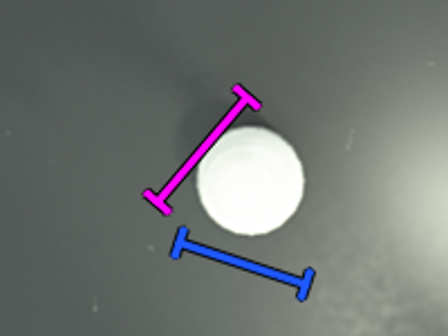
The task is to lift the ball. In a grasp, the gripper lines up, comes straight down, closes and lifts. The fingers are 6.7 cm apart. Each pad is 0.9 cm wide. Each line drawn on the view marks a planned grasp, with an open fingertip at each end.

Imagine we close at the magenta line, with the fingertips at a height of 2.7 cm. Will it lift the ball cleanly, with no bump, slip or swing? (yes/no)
no
